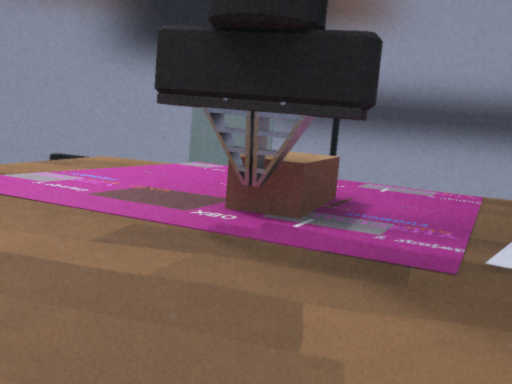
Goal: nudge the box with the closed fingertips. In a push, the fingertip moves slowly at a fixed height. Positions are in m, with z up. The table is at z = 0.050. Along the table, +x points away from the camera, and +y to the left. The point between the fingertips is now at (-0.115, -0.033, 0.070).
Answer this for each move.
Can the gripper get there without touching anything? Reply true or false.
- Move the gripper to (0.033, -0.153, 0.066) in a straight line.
false
